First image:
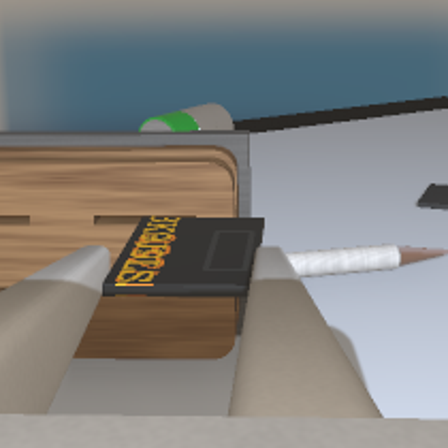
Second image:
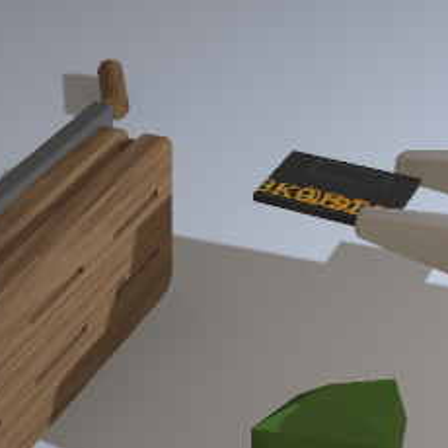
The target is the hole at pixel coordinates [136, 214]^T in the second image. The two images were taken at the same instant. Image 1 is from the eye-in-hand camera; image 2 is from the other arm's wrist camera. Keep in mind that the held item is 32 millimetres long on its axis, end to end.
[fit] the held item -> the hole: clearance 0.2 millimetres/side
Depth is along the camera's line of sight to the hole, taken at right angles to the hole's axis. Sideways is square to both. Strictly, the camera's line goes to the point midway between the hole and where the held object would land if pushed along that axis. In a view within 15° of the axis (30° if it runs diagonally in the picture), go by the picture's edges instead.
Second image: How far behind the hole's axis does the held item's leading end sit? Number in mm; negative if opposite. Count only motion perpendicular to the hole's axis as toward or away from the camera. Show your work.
The second image: leading end at [272, 174], hole at [136, 214]
The first image: leading end at [203, 222], hole at [145, 220]
Let g be the gap along the axis, d the offset away from the second image's camera, and s the offset downward in the second image
s ≈ -16.3 mm
In the second image it looks 30.2 mm out along the axis: 0.91 g + 0.4 d + 0.01 s = 30.2
In the first image it looks 10.0 mm across the axis (right is positive): 1.0 d - 0.01 s = 10.0
Solving: g = 29.0 mm, d = 9.8 mm
So: 9.8

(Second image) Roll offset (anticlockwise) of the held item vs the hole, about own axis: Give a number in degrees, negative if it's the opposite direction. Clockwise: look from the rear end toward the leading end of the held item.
0

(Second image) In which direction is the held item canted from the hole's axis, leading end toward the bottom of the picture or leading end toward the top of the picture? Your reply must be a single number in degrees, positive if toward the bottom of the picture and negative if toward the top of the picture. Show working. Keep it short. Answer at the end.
Leading end at [272, 174]
30 mm back along its center line: [395, 203]
If it were straight, that would be at [397, 198]
The difference has a component of 6.0 px toward the bottom of the picture
At about 4.43 px/mm, that's 6.0 / 4.43 = 1.4 mm
Its rear end leans asin(1.4 / 30) = 3° that way, so its leading end points toward the top of the picture
So: -3

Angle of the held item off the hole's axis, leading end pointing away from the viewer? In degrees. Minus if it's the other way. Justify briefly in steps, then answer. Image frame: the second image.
If it were straight, the held item would be seen about 72° from end-on
It's seen about 73° from end-on
Its rear end leans 73 - 72 = 1° away from the viewer, so its leading end points toward the viewer
So: -1
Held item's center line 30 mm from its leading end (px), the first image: [179, 286]
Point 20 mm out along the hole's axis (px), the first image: [128, 249]
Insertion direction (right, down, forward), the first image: [0.04, -0.16, 0.99]
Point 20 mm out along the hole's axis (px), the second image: [209, 230]
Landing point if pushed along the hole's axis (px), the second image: [165, 154]
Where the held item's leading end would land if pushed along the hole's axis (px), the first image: [216, 184]

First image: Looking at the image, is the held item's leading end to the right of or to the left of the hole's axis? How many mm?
Right, 11.3 mm

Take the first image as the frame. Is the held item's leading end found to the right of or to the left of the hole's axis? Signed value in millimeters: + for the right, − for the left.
11.3
